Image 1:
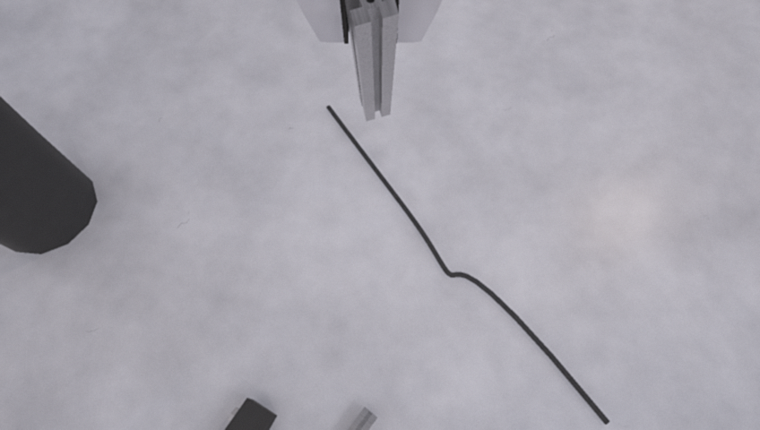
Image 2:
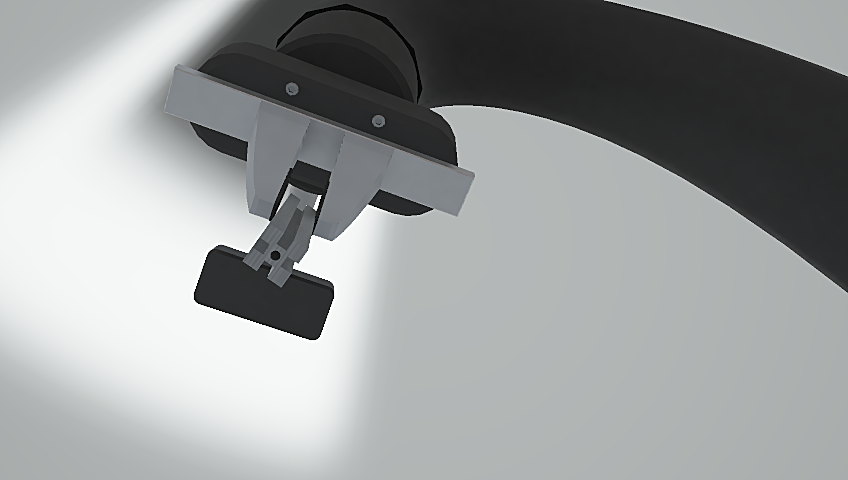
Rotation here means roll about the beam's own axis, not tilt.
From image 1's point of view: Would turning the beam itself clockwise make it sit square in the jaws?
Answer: Yes
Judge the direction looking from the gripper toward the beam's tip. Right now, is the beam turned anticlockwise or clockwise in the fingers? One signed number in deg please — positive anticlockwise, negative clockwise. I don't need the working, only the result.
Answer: 16
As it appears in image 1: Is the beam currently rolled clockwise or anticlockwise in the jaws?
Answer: Anticlockwise
